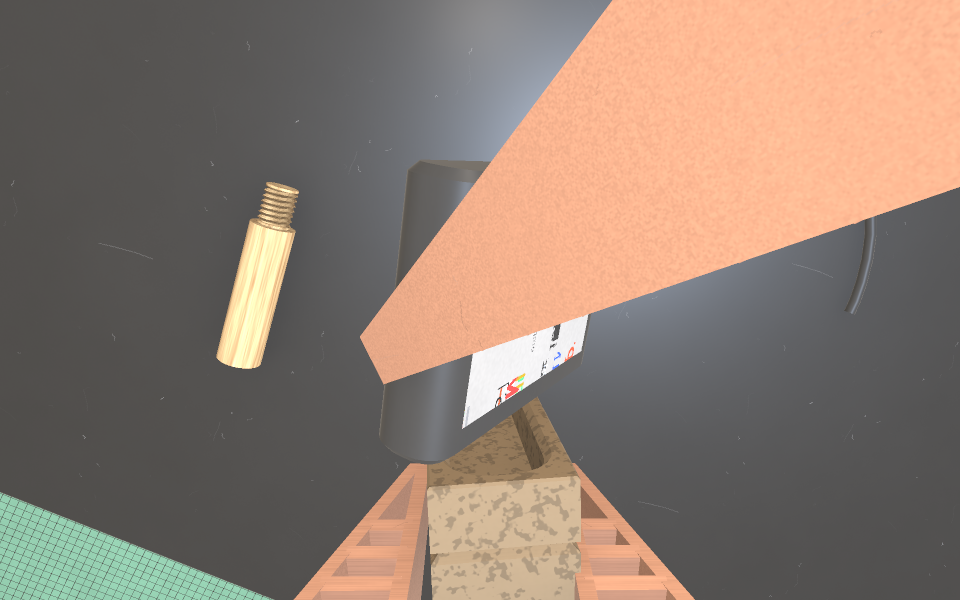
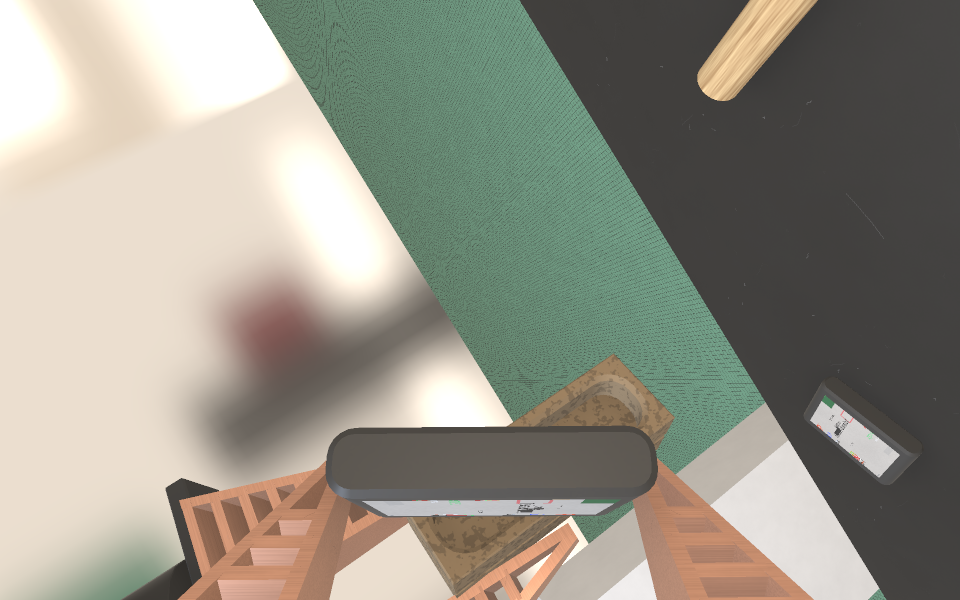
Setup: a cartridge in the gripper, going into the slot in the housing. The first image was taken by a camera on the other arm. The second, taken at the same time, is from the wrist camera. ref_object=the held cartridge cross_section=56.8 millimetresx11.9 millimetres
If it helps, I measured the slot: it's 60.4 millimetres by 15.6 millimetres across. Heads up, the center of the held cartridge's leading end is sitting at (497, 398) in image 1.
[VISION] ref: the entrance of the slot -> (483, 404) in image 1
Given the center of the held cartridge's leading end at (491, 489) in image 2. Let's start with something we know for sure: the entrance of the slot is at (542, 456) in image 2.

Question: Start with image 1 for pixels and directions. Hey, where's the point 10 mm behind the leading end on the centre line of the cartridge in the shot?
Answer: (505, 345)

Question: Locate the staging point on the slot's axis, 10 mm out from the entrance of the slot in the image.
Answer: (482, 356)

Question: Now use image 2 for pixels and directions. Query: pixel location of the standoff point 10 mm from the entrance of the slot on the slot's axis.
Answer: (544, 440)

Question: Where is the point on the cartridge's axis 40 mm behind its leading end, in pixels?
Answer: (491, 460)

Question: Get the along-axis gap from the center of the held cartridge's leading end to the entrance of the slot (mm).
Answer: 6.8 mm

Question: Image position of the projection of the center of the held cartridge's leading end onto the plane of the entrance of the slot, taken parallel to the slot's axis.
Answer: (491, 498)

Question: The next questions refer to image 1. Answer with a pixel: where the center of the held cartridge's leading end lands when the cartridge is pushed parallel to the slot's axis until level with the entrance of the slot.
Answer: (498, 434)

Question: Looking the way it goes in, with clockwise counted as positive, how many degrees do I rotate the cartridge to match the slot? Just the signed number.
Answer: -35

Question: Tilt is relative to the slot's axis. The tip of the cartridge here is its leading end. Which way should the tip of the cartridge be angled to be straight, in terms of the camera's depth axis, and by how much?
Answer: Toward the camera, 5°

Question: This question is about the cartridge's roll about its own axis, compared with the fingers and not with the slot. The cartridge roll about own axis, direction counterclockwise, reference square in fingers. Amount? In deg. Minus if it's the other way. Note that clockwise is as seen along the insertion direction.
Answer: 0

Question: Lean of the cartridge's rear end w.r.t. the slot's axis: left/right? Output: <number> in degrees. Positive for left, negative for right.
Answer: -10

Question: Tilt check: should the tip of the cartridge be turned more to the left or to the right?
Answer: right

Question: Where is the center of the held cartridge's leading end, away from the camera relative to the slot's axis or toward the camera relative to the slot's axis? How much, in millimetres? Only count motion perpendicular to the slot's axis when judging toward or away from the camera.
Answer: toward, 15.9 mm

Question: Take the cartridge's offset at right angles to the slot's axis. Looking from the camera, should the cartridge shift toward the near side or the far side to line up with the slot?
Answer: Far side

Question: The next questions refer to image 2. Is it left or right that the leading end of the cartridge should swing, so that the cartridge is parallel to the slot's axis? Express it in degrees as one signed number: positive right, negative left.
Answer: 1

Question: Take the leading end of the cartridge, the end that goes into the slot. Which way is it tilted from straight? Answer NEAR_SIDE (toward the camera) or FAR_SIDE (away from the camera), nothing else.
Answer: FAR_SIDE

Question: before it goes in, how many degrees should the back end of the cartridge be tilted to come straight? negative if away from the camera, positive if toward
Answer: -11°
